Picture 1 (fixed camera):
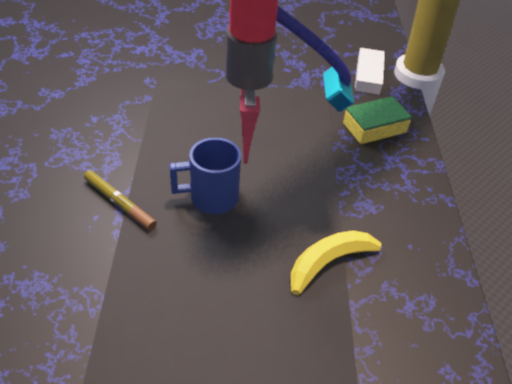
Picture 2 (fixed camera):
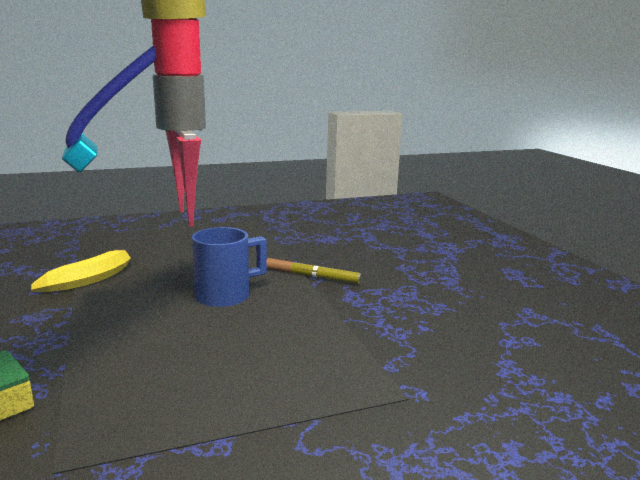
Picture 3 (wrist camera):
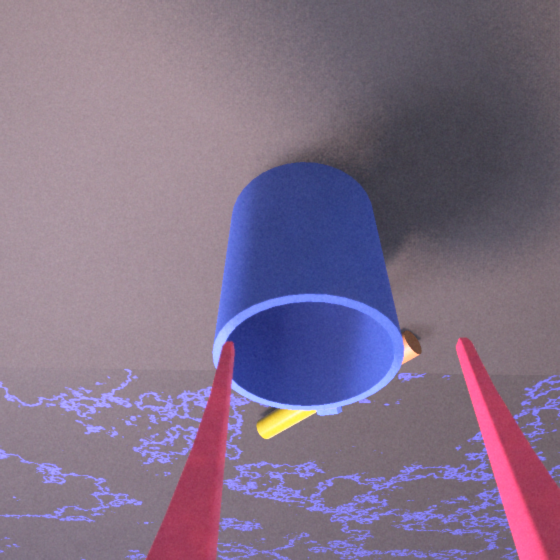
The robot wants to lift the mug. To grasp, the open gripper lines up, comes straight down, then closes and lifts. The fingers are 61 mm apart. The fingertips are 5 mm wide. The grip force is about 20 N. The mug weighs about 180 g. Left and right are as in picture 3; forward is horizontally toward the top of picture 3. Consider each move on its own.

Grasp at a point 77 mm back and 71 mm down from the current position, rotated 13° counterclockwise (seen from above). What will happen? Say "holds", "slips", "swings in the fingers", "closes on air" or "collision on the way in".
holds

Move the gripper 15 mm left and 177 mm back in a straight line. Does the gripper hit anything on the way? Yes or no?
No

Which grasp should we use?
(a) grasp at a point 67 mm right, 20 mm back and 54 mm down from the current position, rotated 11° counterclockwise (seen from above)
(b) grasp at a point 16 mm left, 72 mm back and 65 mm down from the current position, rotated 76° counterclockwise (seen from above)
(b)

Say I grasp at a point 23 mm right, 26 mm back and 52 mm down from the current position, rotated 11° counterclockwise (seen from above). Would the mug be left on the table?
No

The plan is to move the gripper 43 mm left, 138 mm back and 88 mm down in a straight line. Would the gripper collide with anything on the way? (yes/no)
yes

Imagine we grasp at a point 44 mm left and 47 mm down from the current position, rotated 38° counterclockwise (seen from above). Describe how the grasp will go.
The fingers miss it, and close on air.
